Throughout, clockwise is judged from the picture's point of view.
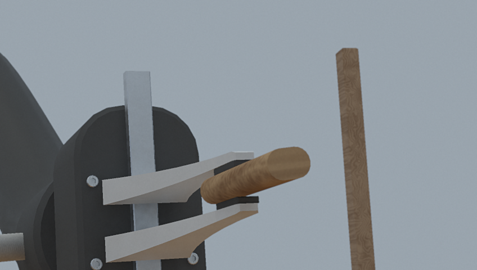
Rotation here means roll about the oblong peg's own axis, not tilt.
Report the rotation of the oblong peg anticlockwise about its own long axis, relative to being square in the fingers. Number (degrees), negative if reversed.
5
